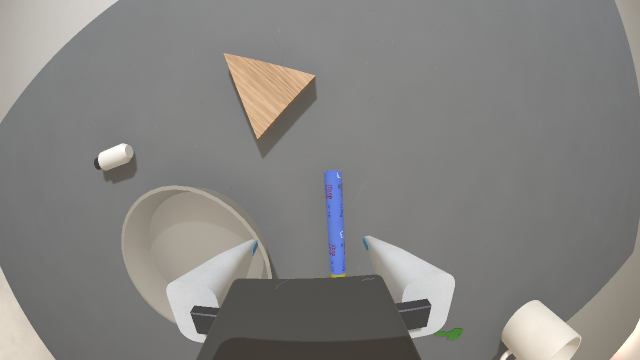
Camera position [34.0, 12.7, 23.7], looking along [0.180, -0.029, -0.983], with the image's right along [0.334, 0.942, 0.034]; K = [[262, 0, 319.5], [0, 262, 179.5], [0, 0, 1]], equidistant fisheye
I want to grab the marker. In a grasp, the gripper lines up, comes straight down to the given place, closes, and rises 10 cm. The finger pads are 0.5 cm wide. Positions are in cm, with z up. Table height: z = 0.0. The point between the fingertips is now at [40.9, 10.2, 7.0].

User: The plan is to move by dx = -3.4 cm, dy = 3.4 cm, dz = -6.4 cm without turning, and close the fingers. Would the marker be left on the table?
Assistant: Yes

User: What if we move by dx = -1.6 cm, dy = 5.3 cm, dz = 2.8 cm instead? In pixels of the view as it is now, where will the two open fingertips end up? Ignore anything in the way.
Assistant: [322, 209] and [443, 202]

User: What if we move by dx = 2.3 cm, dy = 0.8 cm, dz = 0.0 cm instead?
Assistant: [280, 266] and [382, 261]

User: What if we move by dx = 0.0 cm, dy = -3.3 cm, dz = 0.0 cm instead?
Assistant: [218, 254] and [319, 254]

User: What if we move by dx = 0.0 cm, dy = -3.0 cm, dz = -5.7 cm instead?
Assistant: [240, 226] and [320, 225]

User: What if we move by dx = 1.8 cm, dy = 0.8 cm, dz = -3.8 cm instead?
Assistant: [282, 240] and [369, 236]

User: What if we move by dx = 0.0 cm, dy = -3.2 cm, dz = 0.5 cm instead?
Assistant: [217, 257] and [320, 257]

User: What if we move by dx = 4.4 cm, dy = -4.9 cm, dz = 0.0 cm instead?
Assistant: [226, 304] and [318, 306]
